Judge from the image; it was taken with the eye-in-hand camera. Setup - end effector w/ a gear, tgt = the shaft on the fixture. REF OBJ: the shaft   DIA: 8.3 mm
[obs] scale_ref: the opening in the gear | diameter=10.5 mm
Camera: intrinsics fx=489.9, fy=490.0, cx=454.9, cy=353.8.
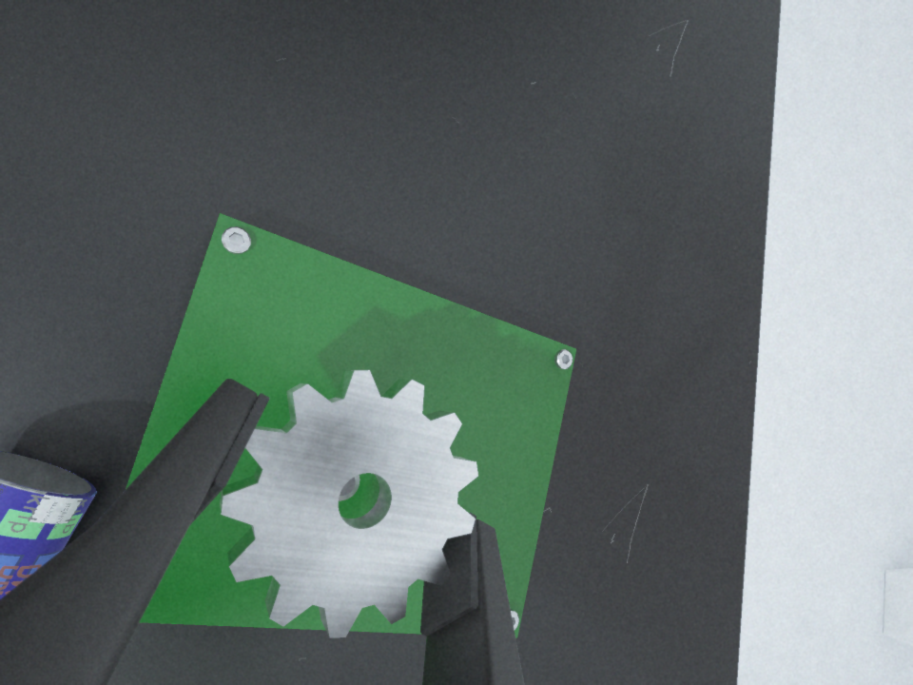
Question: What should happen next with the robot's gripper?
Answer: It's lined up and straight, so push it straight on.
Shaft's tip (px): (343, 483)
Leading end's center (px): (354, 492)
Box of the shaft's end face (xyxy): [331, 470, 355, 495]
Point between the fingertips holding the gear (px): (358, 478)
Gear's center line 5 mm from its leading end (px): (361, 497)
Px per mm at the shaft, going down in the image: 4.6
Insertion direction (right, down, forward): [-0.46, 0.03, 0.89]
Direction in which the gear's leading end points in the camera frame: [-0.46, 0.04, 0.89]
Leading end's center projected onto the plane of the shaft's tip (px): (343, 483)
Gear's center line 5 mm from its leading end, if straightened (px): (361, 497)
